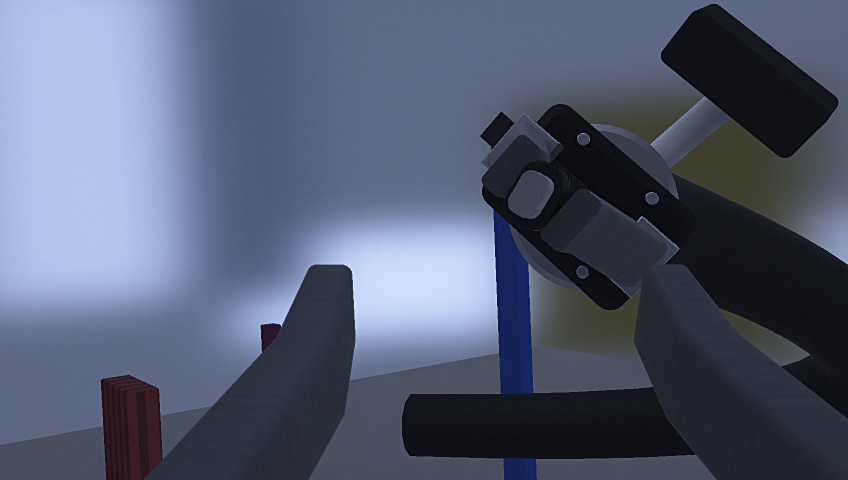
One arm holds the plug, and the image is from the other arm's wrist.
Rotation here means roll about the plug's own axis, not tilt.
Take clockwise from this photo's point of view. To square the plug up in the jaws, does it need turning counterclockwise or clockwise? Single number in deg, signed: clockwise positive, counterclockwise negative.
11
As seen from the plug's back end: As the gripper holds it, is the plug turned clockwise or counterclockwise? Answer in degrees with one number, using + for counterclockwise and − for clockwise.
-11
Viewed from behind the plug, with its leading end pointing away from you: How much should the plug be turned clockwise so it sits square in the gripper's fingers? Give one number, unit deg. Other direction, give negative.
-11
